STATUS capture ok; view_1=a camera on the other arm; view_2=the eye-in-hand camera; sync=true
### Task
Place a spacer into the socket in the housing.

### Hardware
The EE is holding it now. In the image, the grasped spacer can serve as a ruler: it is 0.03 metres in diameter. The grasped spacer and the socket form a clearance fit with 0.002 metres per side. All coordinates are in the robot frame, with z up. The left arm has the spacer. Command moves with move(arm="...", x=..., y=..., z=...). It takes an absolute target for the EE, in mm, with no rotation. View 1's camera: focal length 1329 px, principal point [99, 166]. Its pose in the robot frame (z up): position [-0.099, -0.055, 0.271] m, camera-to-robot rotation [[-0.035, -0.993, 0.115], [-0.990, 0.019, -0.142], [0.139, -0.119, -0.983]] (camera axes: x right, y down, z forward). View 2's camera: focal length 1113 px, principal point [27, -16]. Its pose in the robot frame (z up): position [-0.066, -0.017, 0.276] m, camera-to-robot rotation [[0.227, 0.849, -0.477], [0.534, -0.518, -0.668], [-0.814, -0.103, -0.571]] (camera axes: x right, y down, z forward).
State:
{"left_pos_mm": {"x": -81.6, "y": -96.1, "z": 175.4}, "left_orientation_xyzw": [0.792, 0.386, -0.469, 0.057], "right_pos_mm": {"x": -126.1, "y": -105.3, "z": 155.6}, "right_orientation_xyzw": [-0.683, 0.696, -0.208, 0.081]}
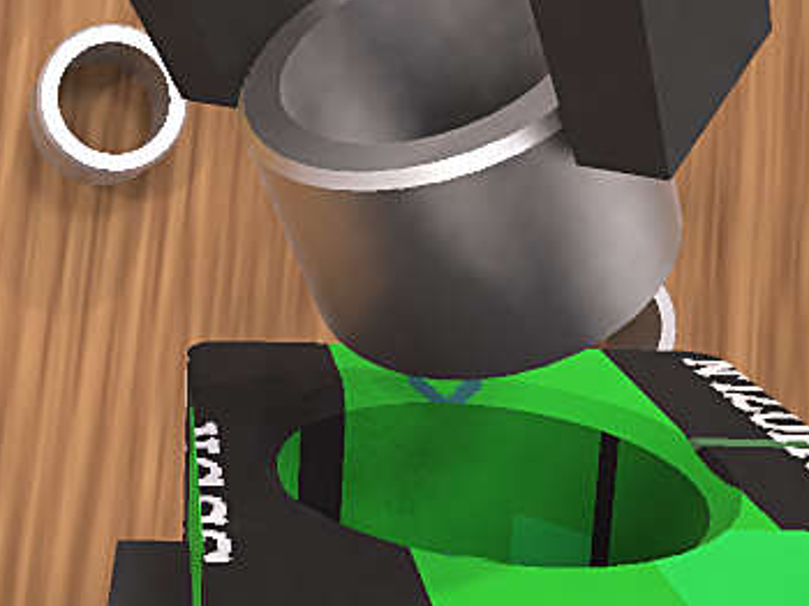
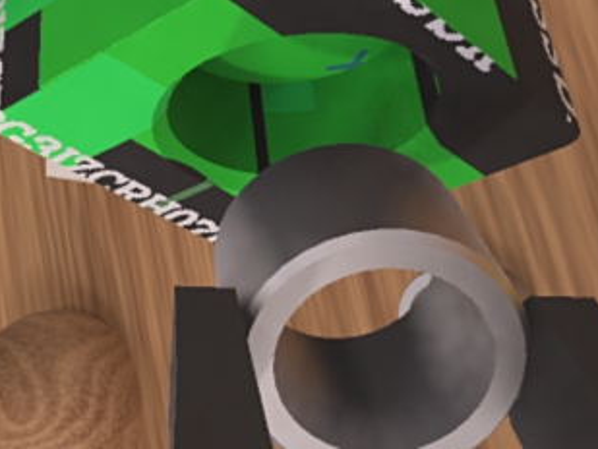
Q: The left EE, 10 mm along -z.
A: move(arm="left", x=-81.6, y=-96.1, z=165.4)
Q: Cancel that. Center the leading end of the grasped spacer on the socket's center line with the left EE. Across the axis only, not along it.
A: move(arm="left", x=-82.8, y=-95.4, z=179.3)
